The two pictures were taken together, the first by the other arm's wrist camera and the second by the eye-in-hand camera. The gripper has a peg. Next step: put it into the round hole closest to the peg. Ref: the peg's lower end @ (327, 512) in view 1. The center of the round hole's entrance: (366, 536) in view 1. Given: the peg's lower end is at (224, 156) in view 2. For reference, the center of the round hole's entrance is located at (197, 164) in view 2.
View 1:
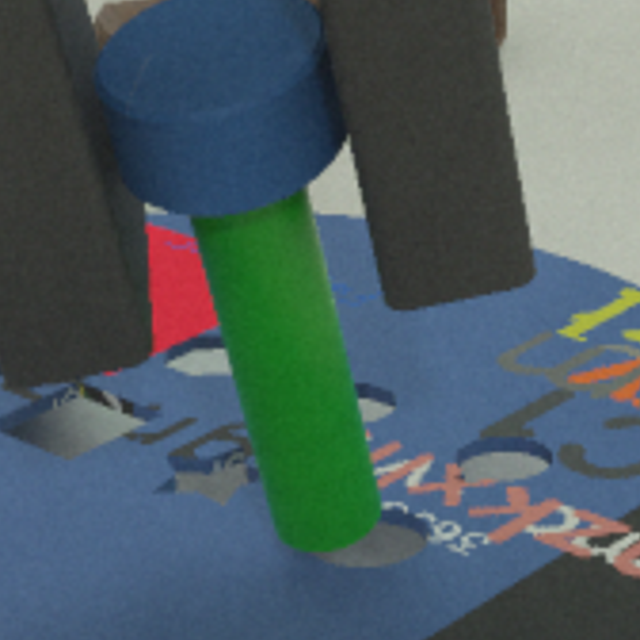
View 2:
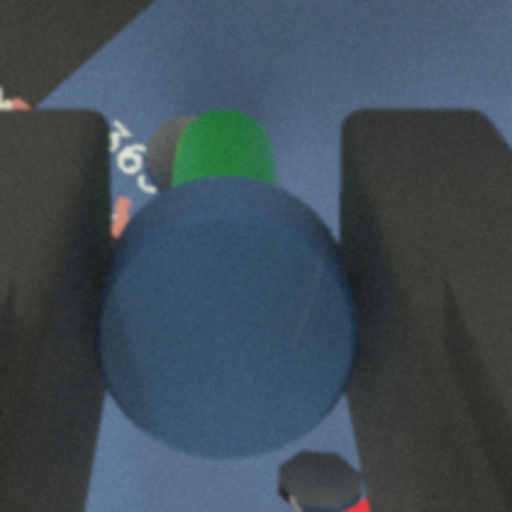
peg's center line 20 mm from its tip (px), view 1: (279, 323)
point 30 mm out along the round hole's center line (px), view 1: (351, 196)
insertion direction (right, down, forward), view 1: [0.05, 0.92, 0.39]
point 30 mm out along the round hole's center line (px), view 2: (134, 350)
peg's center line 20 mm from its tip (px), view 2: (225, 221)
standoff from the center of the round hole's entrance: 4.2 mm
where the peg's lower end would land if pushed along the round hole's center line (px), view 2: (231, 135)
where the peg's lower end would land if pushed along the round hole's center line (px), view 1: (329, 558)
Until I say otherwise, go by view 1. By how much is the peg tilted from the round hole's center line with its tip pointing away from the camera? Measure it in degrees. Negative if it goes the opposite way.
+15
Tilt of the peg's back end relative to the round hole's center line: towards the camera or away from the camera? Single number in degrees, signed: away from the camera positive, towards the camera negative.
-15
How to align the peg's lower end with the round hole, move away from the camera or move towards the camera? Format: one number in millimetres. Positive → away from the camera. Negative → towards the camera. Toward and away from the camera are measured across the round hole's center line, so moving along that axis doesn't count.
+3.6
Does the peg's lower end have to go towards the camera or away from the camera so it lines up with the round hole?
away
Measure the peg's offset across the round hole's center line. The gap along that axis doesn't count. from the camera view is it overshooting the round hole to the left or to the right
to the left
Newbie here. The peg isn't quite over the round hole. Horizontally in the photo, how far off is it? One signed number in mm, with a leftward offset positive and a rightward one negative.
+3.1 mm
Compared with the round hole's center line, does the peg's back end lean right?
no
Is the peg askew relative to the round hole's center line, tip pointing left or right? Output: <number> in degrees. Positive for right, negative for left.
+8
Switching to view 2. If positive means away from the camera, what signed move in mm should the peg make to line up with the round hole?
+4.2 mm
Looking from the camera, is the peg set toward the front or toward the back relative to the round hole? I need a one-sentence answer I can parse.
It is set toward the front.
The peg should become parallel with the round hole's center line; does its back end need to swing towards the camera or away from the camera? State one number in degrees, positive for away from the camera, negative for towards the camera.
+17
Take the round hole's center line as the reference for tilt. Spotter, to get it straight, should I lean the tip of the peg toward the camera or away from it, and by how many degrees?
Toward the camera, 17°
